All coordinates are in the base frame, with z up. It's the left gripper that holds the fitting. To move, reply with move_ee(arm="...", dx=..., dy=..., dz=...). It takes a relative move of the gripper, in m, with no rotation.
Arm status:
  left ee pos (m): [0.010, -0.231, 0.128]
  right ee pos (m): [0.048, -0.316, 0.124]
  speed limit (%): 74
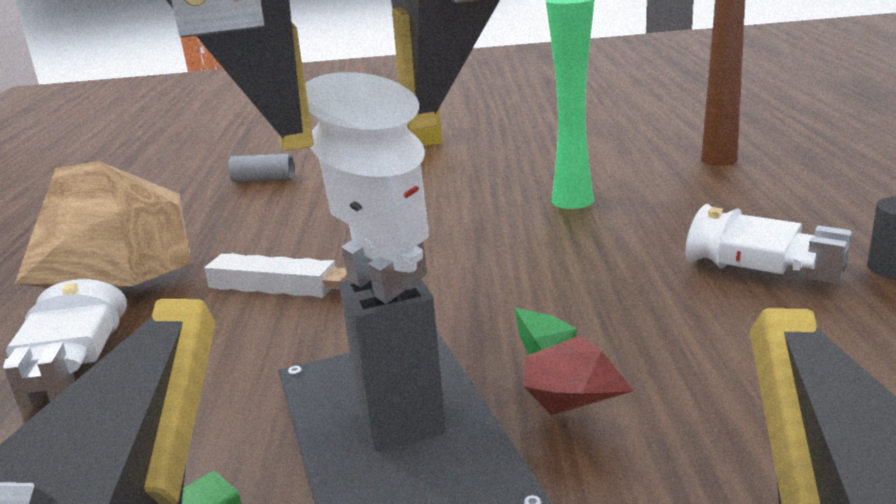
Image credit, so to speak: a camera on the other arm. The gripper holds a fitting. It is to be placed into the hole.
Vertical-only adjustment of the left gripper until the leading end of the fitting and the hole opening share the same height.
move_ee(arm="left", dx=0.000, dy=0.000, dz=-0.006)
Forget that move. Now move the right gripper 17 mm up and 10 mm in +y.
move_ee(arm="right", dx=0.000, dy=0.010, dz=0.017)
